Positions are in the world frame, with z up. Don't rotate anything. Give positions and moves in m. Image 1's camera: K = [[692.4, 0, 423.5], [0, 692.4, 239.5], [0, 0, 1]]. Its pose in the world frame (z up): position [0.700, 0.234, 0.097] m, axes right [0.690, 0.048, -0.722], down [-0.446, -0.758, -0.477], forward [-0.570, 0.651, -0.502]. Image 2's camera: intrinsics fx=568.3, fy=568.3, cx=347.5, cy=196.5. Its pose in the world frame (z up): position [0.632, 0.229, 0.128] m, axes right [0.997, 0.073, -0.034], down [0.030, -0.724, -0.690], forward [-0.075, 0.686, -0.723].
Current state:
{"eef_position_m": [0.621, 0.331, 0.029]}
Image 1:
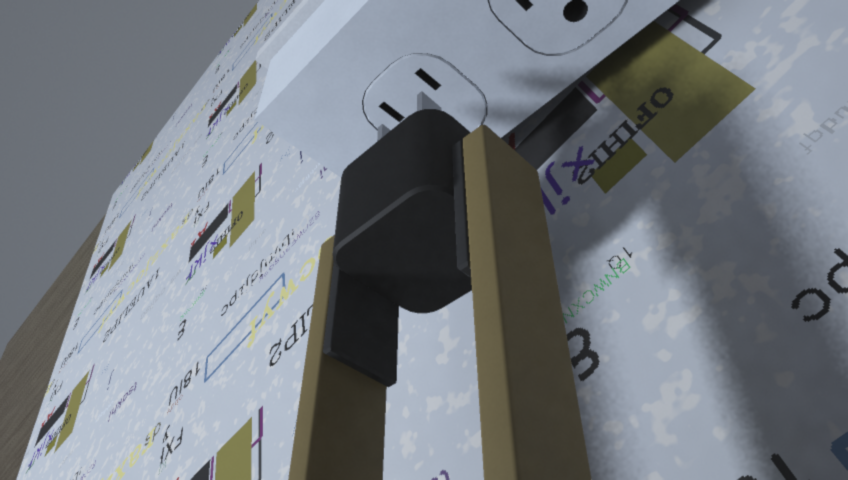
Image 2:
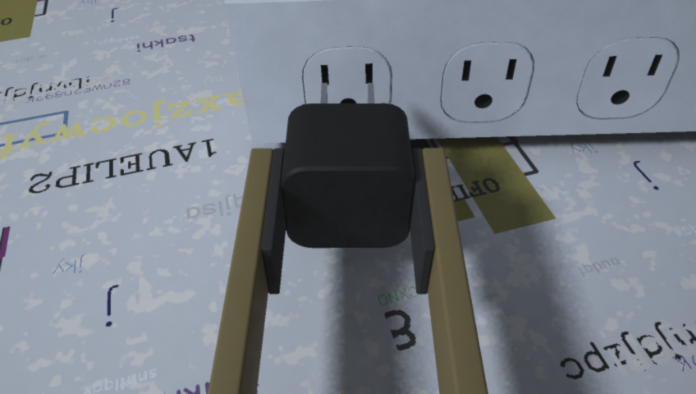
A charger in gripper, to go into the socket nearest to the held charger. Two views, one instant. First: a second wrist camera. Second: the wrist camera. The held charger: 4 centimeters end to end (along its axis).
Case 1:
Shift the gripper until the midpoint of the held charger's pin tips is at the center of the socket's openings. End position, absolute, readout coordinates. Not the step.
[0.620, 0.339, 0.029]

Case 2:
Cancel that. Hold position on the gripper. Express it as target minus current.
[0.000, 0.000, 0.000]
